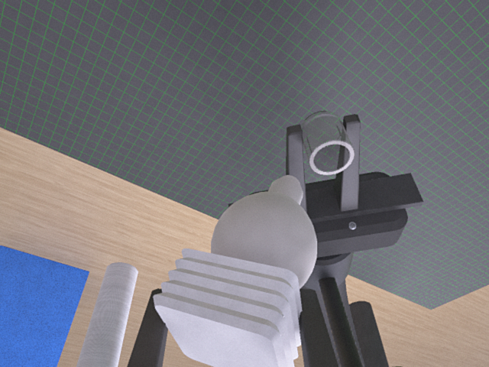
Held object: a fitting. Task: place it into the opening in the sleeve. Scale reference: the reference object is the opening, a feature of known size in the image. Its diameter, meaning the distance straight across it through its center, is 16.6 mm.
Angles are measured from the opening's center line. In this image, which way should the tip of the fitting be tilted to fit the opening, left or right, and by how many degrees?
Left, 22 degrees
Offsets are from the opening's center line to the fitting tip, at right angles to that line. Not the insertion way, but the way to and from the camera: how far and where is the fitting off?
4.8 mm too far from the camera
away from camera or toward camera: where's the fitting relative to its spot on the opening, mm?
away from camera, 4.8 mm
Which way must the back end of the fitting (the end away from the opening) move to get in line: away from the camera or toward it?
Away from the camera
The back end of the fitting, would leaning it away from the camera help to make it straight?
Yes
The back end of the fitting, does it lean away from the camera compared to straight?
No
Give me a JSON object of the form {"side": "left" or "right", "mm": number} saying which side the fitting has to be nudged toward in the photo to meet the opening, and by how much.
{"side": "right", "mm": 21.9}
